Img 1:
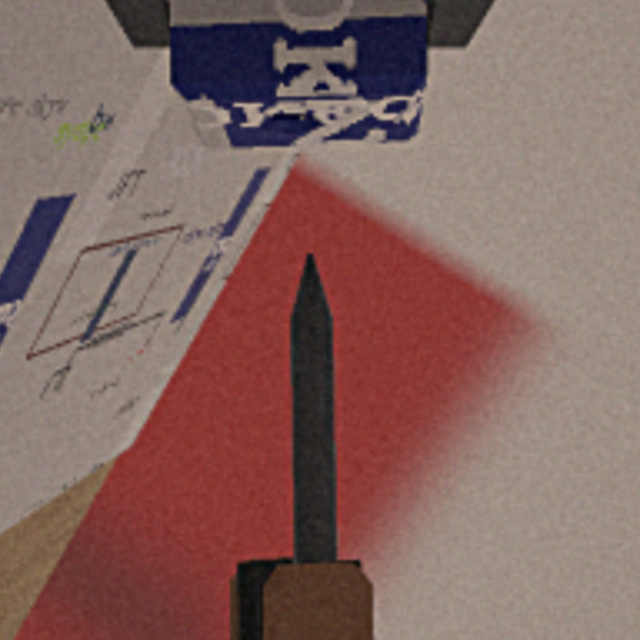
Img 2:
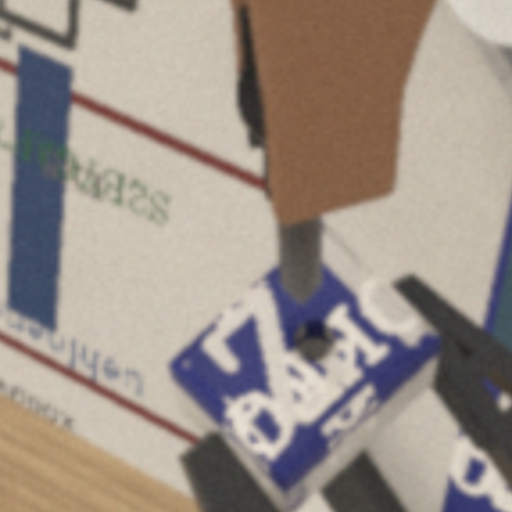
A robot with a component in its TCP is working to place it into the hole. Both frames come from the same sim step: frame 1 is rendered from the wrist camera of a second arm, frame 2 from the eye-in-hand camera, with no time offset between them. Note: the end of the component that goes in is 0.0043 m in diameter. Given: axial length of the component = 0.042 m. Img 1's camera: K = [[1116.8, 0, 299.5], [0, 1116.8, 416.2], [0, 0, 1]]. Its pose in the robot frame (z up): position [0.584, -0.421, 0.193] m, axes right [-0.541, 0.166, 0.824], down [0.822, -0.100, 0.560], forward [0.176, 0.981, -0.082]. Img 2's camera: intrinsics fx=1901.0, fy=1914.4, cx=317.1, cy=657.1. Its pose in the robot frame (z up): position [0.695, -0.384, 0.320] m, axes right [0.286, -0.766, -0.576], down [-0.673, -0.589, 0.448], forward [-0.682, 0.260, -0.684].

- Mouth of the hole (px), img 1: (289, 123)
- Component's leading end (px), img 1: (310, 253)
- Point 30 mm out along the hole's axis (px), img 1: (296, 430)
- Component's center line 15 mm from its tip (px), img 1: (313, 408)
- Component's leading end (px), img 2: (301, 301)
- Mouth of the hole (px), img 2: (314, 336)
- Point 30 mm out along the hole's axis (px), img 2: (313, 216)
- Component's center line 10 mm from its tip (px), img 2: (300, 259)
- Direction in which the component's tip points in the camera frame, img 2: [0.00, 0.21, 0.98]
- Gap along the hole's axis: 12.9 mm
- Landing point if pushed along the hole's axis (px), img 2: (302, 347)
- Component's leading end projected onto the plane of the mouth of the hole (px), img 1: (307, 122)
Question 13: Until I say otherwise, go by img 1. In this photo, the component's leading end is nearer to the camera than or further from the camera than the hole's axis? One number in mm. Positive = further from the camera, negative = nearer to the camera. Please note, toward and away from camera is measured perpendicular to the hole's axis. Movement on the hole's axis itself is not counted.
-0.1
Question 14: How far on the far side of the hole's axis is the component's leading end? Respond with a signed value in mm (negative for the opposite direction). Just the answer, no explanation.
-0.1
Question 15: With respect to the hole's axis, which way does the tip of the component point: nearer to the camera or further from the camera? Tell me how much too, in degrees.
1 deg nearer
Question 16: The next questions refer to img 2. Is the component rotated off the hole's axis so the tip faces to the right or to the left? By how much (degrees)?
0 deg
